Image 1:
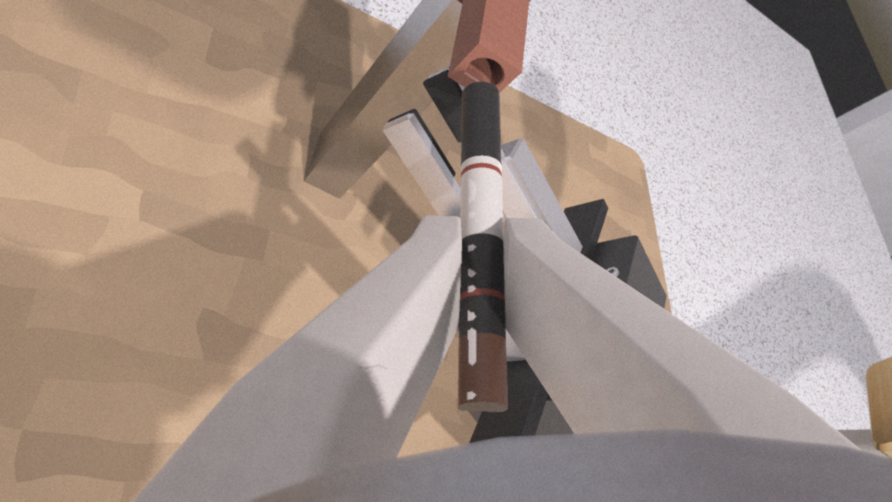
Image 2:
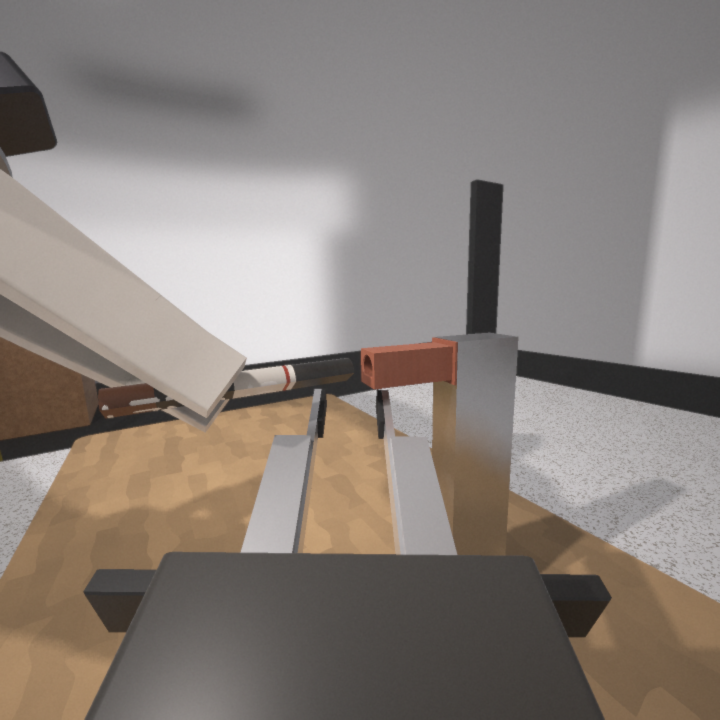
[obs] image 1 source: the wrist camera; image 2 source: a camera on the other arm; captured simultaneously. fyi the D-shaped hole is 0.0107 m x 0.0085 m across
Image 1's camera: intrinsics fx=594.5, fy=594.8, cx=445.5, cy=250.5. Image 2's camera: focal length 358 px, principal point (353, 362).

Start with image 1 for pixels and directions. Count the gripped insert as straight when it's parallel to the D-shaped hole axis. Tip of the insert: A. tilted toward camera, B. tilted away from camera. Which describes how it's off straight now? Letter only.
A

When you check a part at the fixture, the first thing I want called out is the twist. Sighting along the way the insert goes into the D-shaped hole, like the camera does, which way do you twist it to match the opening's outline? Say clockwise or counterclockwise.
clockwise

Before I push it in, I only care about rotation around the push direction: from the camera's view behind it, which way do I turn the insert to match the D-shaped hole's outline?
Clockwise

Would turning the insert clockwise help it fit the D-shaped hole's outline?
Yes.

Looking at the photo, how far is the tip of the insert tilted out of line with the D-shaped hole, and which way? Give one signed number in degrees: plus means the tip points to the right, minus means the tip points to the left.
-7.0°

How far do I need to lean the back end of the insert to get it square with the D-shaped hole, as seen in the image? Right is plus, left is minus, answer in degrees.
-7.0°
